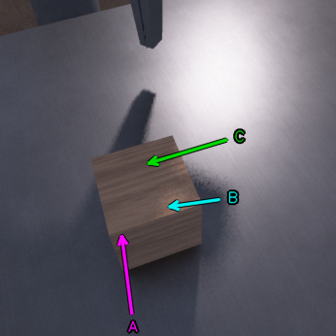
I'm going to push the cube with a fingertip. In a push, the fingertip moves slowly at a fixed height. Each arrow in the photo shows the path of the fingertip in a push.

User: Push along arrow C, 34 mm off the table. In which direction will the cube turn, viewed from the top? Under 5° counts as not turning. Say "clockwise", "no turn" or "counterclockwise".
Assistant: counterclockwise
